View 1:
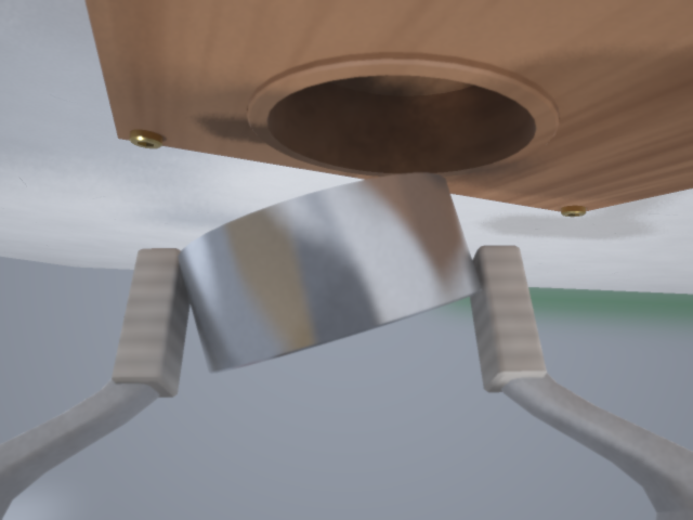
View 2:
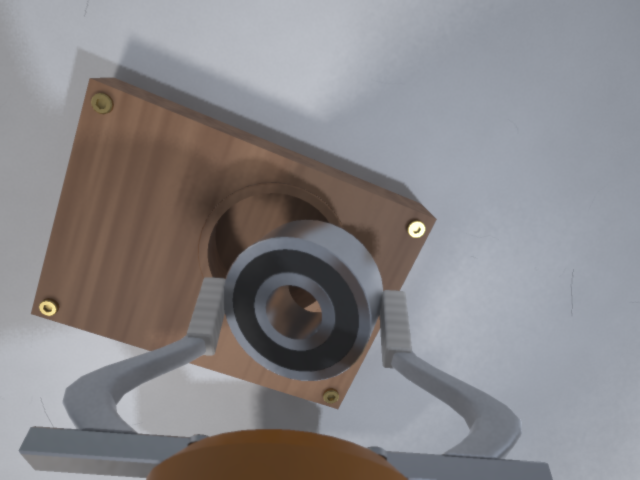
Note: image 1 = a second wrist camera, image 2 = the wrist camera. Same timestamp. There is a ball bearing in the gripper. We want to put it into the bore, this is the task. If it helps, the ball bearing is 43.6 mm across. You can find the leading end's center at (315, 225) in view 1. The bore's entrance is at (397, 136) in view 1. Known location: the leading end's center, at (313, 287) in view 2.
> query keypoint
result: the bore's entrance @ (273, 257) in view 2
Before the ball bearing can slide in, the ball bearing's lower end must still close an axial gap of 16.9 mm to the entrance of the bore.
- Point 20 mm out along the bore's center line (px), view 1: (391, 252)
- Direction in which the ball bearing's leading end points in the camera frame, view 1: [-0.29, -0.95, 0.10]
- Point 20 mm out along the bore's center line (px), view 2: (271, 281)
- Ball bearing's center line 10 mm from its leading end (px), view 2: (302, 301)
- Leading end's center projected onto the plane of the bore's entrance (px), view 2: (311, 266)
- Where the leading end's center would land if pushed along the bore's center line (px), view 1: (322, 125)
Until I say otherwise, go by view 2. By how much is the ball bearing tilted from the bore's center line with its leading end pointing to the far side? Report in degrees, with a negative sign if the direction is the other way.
1
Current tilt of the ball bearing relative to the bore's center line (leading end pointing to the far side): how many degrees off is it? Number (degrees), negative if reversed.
1
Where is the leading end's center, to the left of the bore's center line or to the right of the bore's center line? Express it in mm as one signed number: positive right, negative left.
12.7
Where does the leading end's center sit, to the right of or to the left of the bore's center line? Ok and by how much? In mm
Right, 12.7 mm
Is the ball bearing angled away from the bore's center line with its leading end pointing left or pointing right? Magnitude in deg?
Right, 21°
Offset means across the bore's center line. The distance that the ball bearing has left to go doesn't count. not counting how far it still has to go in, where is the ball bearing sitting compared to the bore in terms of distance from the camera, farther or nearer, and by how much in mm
farther, 3.5 mm
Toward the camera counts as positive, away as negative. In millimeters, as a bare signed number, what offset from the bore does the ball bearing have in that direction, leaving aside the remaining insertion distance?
-3.5
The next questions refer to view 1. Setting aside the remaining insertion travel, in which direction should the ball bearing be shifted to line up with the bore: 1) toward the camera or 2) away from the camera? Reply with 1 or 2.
2
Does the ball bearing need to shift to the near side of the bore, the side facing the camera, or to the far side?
far
